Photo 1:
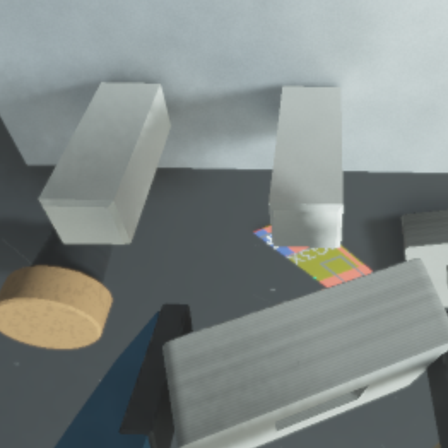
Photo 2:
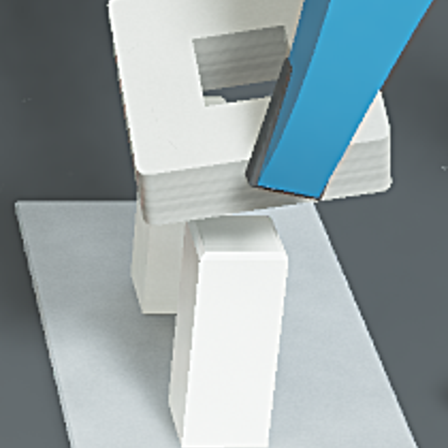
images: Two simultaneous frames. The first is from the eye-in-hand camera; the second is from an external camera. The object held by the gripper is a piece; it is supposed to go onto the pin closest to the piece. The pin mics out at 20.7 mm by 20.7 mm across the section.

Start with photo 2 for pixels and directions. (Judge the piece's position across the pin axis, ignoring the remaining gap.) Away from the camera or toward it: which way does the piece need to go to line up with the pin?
toward
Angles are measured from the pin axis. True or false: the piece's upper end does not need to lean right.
false
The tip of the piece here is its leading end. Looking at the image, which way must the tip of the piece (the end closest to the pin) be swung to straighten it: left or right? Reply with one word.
left
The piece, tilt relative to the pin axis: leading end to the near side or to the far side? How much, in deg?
Far side, 22.4 degrees
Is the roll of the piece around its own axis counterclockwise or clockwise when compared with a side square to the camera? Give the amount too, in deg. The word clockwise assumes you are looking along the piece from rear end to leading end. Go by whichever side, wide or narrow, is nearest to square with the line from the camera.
Counterclockwise, 5.6 degrees
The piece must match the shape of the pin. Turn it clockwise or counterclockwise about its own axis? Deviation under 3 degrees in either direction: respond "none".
none
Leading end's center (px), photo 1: [297, 331]
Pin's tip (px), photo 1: [305, 229]
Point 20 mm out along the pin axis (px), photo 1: [302, 294]
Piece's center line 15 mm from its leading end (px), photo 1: [316, 396]
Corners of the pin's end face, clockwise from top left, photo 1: [273, 210], [337, 211], [335, 247], [276, 246]
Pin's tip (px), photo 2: [236, 233]
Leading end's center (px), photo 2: [249, 118]
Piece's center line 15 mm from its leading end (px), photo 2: [245, 73]
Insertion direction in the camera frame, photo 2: [-0.04, 0.88, 0.47]
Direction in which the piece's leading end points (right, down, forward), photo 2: [0.14, 0.65, 0.75]
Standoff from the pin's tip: 29.8 mm
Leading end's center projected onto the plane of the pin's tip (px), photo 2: [237, 231]
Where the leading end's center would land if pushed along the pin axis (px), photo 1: [303, 229]
